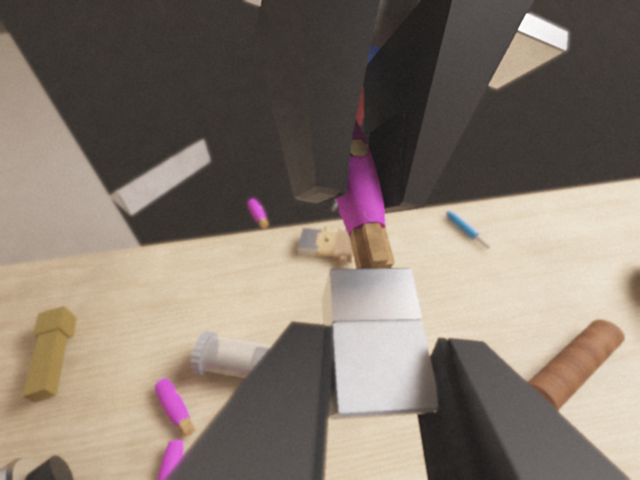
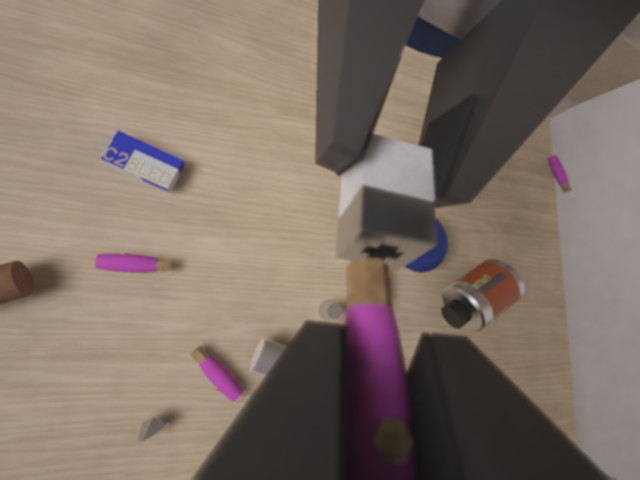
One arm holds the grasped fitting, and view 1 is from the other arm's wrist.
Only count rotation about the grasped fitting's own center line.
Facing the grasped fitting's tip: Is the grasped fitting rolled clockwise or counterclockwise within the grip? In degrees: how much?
11 degrees counterclockwise
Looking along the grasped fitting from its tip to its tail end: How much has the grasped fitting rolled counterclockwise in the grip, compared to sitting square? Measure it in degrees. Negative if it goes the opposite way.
11
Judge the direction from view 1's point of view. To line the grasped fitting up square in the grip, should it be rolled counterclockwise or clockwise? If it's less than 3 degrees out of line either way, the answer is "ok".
Clockwise
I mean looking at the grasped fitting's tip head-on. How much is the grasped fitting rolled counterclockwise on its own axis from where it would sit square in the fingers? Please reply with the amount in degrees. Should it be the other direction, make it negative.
11
